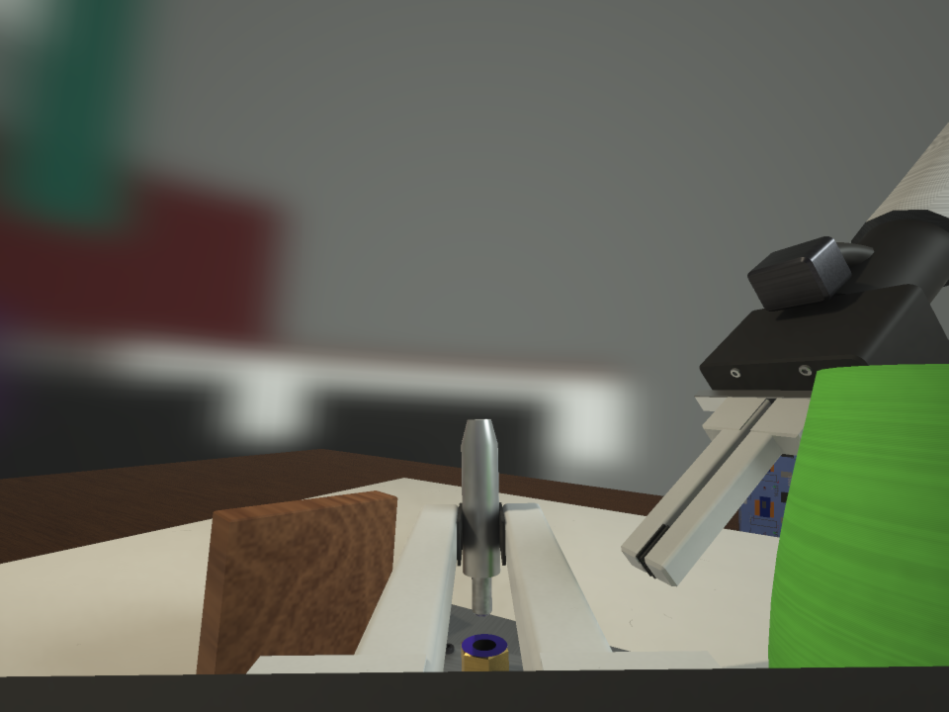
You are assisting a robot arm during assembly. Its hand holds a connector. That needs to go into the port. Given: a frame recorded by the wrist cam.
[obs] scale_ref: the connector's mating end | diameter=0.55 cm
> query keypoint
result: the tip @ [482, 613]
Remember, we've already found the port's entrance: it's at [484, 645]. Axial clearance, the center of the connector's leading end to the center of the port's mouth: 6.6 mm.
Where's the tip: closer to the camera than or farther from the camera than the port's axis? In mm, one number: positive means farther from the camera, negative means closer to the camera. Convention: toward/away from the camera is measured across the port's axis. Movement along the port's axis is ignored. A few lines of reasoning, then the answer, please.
Tip at [482, 613], port at [484, 645]
Gap along the axis ≈ 6.6 mm
Pushed straight in, it lands at [482, 639]
Its miss has a component of 5.9 px farther from the camera
Scale that way ≈ 1.83 px/mm
Offset = 5.9 / 1.83 = 3.2 mm
=> 3.2
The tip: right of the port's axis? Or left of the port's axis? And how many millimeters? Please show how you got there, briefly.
Tip at [482, 613], port at [484, 645]
Gap along the axis ≈ 6.6 mm
Pushed straight in, it lands at [482, 639]
Its miss has a component of 1.6 px left
Scale that way ≈ 3.72 px/mm
Offset = 1.6 / 3.72 = 0.4 mm
=> 0.4 mm left
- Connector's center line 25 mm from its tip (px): [480, 519]
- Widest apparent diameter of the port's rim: 24 px
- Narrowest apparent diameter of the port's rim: 12 px
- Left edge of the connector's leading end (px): [475, 613]
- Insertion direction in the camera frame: [0.01, 0.99, -0.12]
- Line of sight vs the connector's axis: 68°
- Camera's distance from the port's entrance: 14.6 cm
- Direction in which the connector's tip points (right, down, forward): [0.01, 0.99, -0.12]
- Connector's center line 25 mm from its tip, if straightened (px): [480, 519]
